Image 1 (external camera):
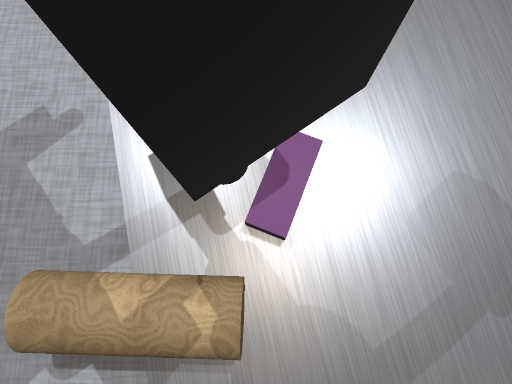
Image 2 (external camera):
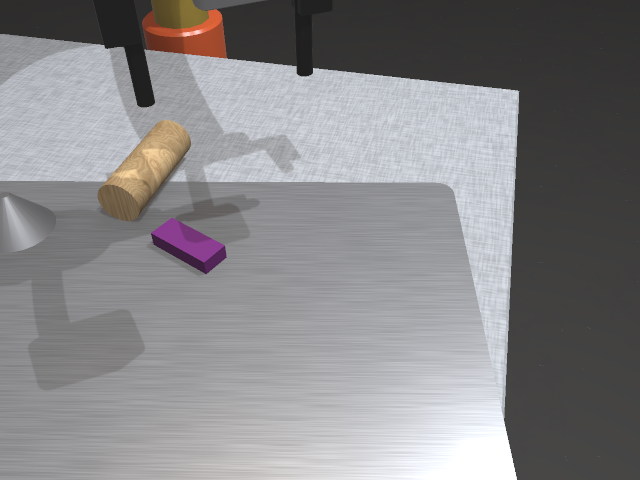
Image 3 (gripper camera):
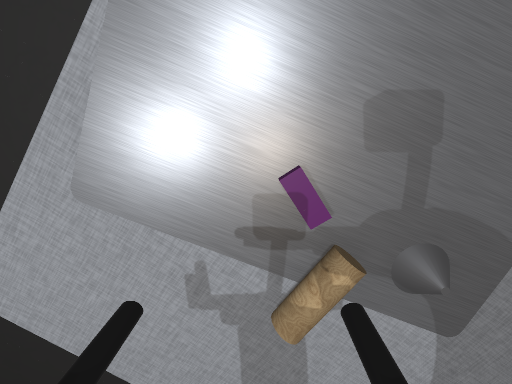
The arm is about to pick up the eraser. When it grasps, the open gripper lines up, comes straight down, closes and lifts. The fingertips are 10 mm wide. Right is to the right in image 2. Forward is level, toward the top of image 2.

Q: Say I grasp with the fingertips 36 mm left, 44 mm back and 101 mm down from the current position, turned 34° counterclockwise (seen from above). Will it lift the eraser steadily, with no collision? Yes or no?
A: Yes
